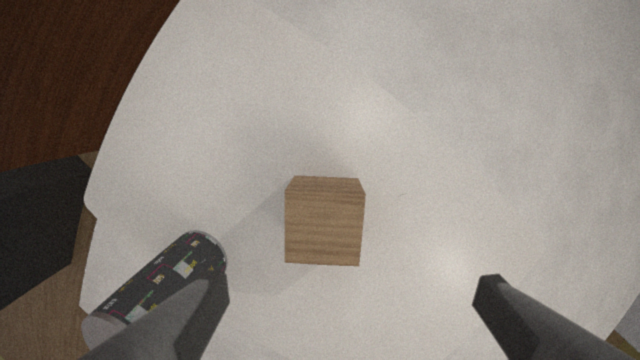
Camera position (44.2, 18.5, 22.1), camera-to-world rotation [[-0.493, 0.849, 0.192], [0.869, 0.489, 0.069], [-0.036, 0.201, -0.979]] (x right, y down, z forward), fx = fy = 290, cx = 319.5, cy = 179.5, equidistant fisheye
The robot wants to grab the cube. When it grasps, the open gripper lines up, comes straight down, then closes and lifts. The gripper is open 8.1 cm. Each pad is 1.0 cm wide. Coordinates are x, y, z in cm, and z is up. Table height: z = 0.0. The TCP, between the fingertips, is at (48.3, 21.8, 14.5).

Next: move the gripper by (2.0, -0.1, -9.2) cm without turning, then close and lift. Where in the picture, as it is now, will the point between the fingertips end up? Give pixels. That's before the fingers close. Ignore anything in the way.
(326, 234)

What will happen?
The fingers miss it, and close on air.

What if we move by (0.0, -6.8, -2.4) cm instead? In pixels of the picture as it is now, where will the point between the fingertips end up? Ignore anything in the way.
(195, 174)

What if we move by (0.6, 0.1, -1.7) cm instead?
(345, 283)

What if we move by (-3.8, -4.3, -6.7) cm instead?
(310, 117)

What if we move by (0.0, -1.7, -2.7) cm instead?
(314, 238)

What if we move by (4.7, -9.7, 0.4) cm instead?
(73, 254)

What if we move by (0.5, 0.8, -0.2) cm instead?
(367, 312)

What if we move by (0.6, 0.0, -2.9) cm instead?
(343, 266)

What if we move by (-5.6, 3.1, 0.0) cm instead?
(528, 190)
